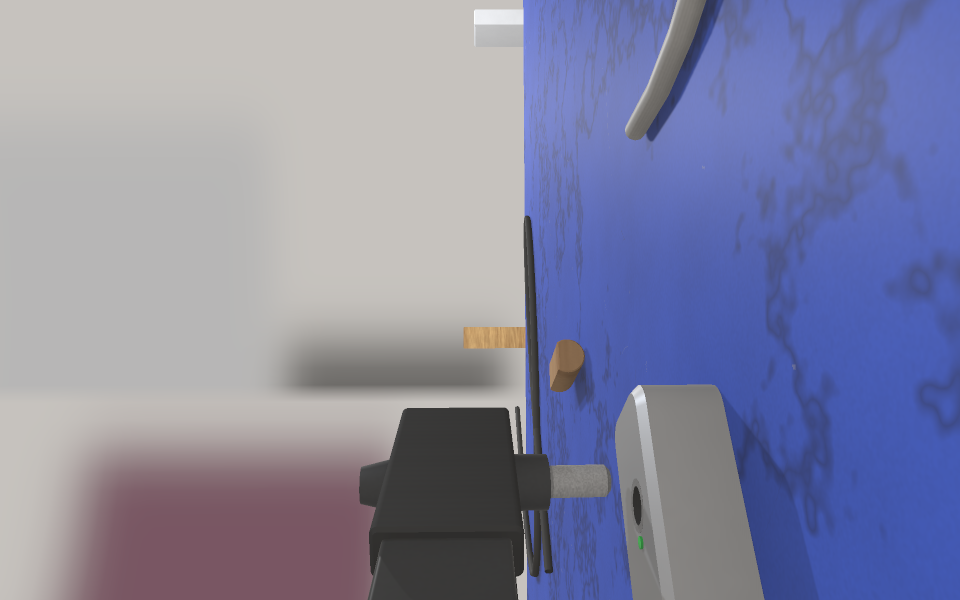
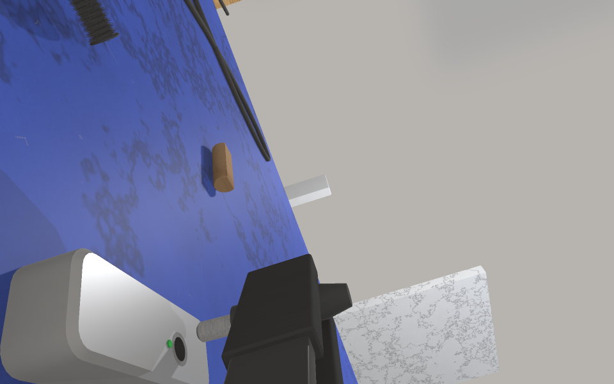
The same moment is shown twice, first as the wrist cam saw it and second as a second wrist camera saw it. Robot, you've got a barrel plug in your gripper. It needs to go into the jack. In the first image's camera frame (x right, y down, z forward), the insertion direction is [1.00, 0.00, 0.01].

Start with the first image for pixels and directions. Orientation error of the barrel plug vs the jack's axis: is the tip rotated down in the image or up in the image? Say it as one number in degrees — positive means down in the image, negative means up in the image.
-1
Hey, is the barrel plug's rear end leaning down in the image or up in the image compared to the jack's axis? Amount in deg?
Down, 1°
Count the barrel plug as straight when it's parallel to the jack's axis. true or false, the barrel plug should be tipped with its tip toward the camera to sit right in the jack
true
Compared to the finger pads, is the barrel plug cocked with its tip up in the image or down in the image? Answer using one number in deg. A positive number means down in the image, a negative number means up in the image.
1
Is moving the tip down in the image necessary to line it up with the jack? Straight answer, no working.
Yes
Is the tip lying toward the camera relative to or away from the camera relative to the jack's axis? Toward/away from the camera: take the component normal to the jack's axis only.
Away
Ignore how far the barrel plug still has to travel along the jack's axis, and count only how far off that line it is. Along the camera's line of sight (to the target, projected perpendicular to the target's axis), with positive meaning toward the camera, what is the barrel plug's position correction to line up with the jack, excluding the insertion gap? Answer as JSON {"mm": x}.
{"mm": 6.2}
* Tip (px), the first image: [608, 480]
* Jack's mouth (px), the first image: [637, 505]
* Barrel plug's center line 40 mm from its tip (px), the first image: [377, 484]
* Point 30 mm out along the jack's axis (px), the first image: [454, 506]
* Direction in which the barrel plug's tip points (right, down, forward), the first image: [1.00, 0.00, 0.07]
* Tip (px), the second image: [199, 332]
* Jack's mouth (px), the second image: [179, 349]
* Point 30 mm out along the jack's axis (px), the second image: [289, 316]
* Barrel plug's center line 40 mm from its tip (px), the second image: [339, 297]
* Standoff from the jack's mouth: 3.3 mm
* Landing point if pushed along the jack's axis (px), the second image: [188, 336]
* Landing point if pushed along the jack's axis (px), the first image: [627, 480]
